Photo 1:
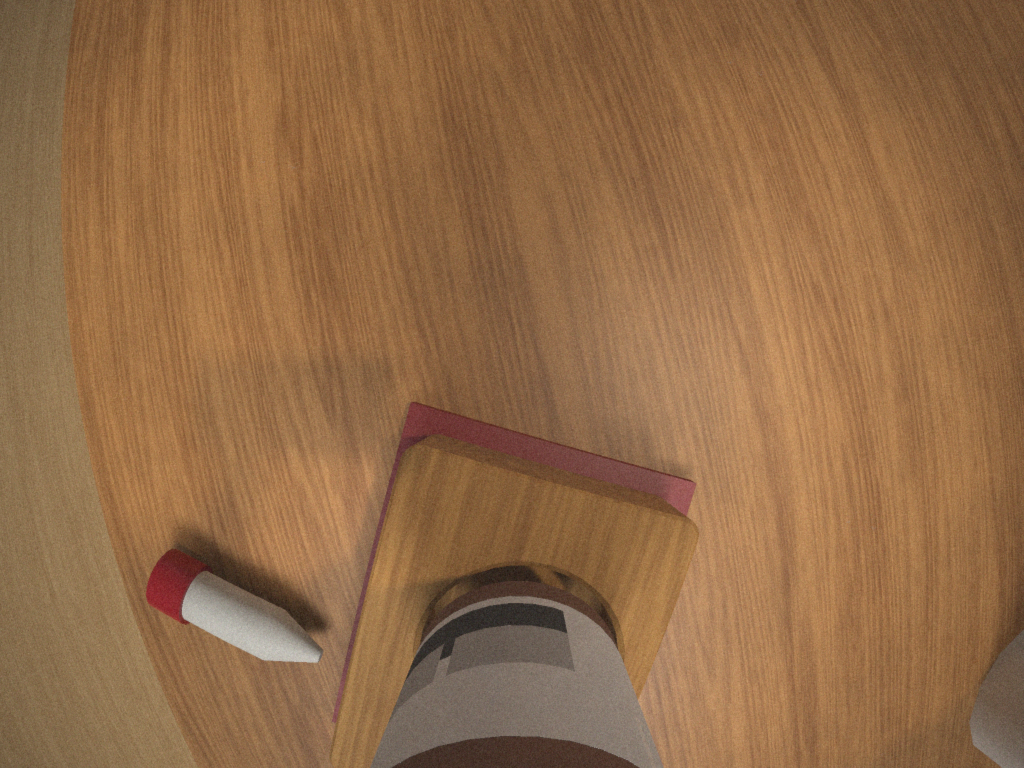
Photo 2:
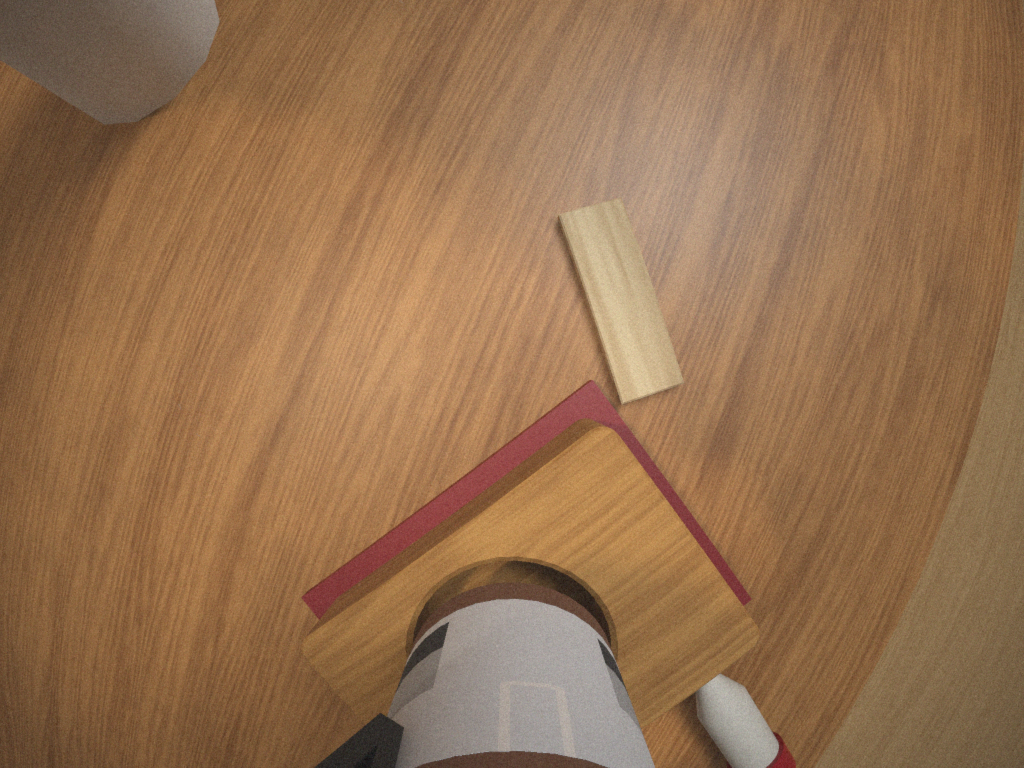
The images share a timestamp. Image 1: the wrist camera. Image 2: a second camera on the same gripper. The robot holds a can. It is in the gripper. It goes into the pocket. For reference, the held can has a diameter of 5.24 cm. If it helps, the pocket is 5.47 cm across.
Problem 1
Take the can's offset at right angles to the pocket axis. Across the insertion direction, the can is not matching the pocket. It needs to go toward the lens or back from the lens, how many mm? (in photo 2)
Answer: Toward the lens, 1 mm.
